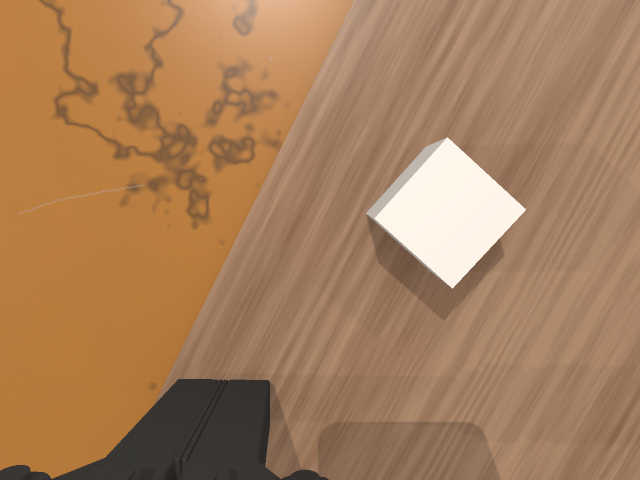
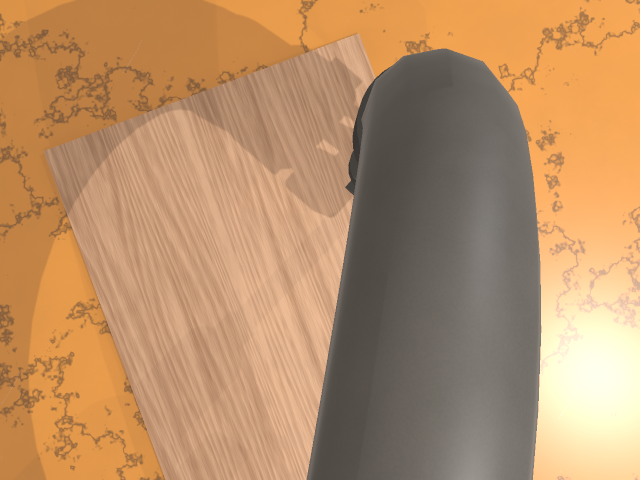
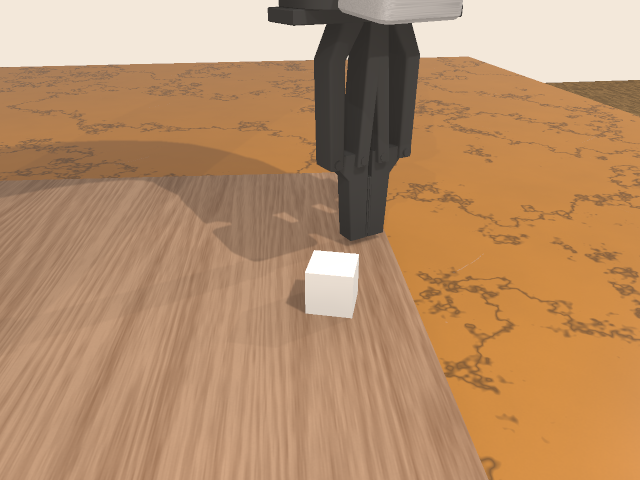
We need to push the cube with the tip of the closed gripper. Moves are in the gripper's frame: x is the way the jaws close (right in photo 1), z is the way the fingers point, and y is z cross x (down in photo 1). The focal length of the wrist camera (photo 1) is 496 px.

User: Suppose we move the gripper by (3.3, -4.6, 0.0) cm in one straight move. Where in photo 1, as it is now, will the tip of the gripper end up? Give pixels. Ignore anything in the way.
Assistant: (369, 210)

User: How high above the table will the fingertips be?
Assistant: 0.4 cm

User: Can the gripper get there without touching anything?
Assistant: No.
